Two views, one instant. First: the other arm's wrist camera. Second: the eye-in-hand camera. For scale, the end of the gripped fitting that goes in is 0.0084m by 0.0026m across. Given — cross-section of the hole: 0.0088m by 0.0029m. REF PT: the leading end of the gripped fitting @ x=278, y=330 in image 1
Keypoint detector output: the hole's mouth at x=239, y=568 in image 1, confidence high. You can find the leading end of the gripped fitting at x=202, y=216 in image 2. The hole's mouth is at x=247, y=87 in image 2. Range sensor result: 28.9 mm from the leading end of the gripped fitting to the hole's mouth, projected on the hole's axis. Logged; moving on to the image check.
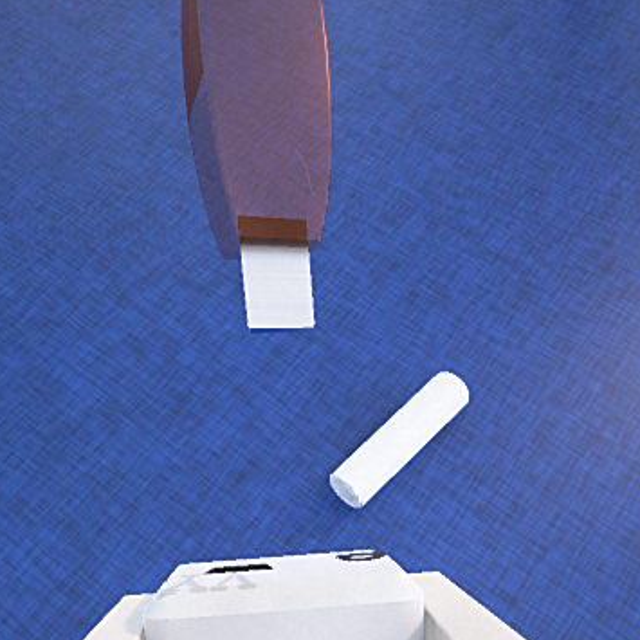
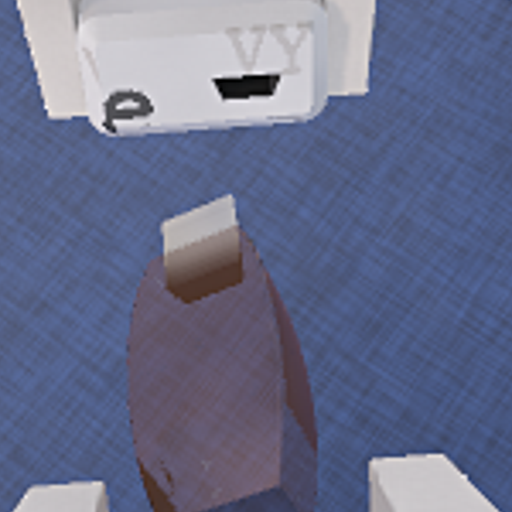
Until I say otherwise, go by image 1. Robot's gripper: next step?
Turn the gripped fitting 20° clockwise, as seen from its rear end. Move the gripped fitting 7.3 mm to the left. Then guide it straight in.
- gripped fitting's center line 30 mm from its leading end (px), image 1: x=252, y=46
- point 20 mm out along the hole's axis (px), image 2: x=260, y=166
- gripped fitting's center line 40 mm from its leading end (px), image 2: x=233, y=503
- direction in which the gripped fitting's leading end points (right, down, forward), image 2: [-0.09, -0.66, 0.74]
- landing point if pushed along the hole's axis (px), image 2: x=193, y=93
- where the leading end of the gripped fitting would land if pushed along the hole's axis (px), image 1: x=294, y=563
